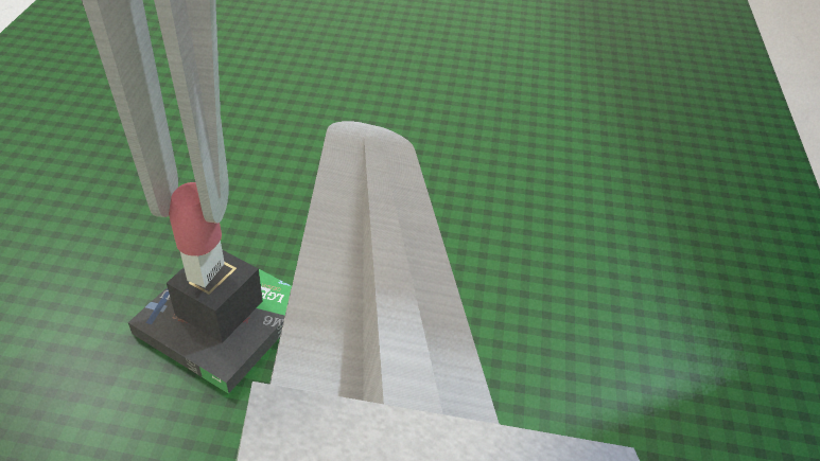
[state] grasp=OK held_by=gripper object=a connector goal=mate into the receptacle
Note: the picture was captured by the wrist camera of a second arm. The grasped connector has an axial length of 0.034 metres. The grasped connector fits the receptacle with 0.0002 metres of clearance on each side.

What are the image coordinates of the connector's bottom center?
(206,272)
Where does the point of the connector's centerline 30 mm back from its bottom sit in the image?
(191,204)
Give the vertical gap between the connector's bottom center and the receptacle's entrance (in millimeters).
4 mm
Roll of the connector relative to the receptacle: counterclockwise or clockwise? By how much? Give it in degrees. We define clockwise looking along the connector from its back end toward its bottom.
Counterclockwise, 8°
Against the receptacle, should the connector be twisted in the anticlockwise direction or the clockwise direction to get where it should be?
clockwise
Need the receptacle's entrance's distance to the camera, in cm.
23.5 cm
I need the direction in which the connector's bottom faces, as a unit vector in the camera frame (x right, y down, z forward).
[-0.02, 0.68, 0.73]
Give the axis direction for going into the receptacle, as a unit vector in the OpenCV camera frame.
[-0.02, 0.68, 0.73]
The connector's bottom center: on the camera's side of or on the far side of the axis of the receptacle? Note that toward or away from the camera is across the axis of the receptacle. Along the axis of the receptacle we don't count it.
Camera's side
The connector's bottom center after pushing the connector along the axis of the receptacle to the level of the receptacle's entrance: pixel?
(207,279)
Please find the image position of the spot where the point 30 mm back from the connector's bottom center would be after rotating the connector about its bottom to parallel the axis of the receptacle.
(191,204)
